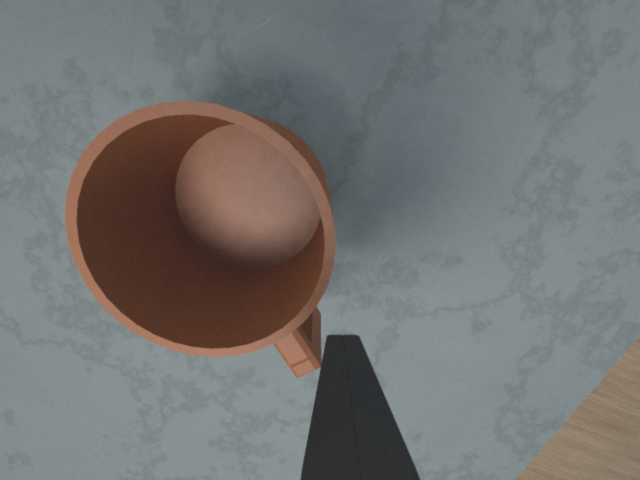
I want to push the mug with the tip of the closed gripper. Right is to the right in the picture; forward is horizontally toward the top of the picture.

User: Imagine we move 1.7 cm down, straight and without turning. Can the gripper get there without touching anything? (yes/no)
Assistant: yes

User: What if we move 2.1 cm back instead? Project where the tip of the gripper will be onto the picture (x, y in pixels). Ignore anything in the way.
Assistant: [341, 381]

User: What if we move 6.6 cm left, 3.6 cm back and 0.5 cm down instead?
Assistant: [192, 401]
